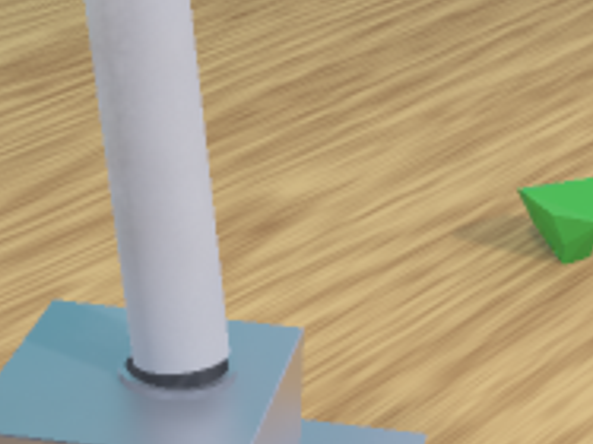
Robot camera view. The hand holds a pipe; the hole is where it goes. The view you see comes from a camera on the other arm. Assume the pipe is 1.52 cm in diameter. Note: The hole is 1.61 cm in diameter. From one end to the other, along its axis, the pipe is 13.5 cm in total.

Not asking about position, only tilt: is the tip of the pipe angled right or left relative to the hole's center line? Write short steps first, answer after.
Tip at [181, 355]
50 mm back along its center line: [142, 40]
If it were straight, that would be at [181, 47]
The difference has a component of 39.7 px left
At about 6.9 px/mm, that's 39.7 / 6.9 = 5.8 mm
Its rear end leans asin(5.8 / 50) = 7° that way, so its tip points right
Final answer: Right

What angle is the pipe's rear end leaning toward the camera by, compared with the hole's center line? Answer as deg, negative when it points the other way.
-6

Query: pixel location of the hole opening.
[177, 364]

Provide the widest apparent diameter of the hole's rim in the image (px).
102

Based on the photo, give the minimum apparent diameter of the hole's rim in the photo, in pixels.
46

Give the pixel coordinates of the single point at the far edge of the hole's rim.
[177, 341]

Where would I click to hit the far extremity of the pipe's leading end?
[181, 338]

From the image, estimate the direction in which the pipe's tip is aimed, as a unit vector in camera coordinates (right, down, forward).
[0.07, 0.91, 0.40]

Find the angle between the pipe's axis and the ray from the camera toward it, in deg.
69

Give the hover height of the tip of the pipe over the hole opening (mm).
1.3

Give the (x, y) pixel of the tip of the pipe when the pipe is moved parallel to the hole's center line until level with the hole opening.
[181, 362]
